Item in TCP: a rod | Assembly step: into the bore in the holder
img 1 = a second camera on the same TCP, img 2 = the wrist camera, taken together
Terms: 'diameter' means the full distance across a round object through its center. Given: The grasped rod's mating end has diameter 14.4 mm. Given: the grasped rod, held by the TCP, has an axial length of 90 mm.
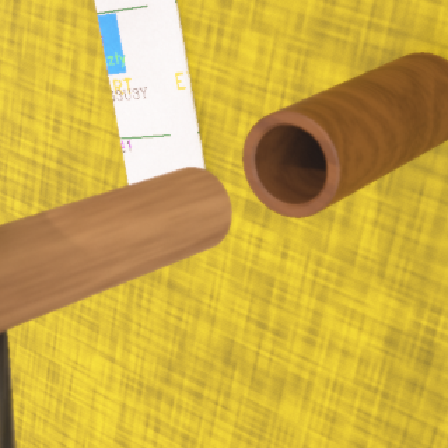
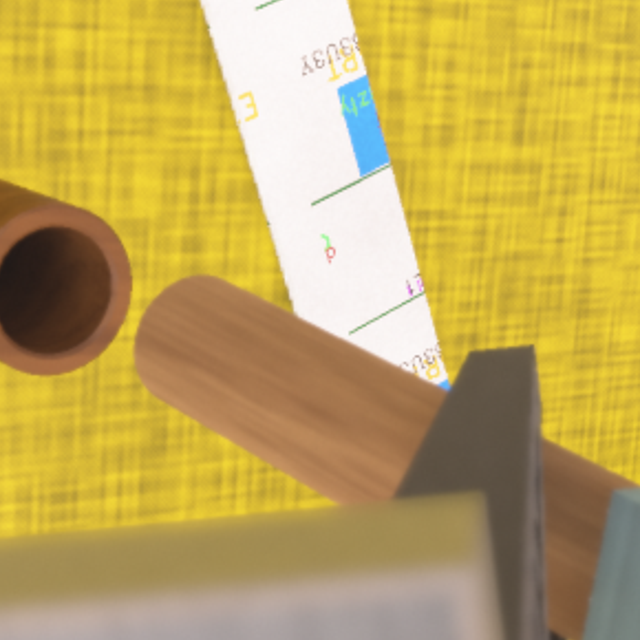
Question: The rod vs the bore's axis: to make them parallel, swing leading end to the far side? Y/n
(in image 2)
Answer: yes
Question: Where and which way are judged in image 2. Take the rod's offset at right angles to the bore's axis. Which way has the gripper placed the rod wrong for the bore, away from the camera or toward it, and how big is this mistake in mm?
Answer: Away from the camera, 0.9 mm.
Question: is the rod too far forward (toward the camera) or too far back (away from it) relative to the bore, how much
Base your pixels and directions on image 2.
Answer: too far back, 0.9 mm
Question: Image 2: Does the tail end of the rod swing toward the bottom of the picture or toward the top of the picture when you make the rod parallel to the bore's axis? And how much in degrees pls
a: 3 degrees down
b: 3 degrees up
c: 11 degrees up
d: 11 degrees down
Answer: b
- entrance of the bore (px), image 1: (288, 165)
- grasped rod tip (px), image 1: (195, 208)
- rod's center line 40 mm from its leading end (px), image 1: (42, 263)
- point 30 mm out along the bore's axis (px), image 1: (196, 211)
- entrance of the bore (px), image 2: (55, 291)
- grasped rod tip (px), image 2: (193, 340)
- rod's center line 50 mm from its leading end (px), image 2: (490, 500)
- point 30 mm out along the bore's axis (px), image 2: (191, 348)
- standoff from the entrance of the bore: 28.5 mm
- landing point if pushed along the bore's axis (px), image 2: (65, 287)
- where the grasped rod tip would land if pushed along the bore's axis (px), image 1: (282, 165)
